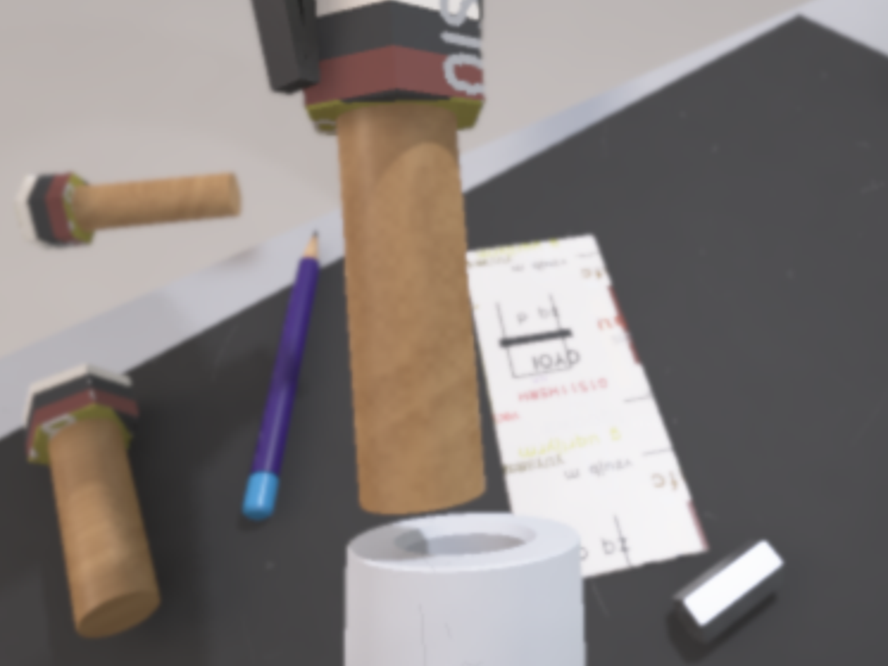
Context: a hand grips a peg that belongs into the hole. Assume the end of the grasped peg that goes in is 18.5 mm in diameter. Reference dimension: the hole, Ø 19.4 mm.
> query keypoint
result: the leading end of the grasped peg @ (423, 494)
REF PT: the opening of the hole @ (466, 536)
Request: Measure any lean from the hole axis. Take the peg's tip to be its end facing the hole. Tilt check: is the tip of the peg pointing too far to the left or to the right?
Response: right
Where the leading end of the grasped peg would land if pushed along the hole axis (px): (423, 549)
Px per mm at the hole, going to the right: 6.3
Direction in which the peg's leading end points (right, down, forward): [0.08, 0.99, -0.08]
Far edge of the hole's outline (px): (464, 523)
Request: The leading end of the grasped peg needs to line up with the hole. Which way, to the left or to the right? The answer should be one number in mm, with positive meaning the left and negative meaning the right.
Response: -6.5
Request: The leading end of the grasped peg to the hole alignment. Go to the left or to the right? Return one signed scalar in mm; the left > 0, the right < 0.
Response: -6.5
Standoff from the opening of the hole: 7.7 mm
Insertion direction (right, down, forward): [0.02, 0.99, -0.16]
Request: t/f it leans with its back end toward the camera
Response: true
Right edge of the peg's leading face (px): (484, 487)
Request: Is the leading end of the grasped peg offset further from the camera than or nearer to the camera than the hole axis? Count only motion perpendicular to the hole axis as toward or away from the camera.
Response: Nearer
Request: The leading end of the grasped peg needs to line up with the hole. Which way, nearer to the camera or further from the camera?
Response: Further
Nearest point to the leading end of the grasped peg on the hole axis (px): (465, 486)
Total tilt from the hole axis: 6°
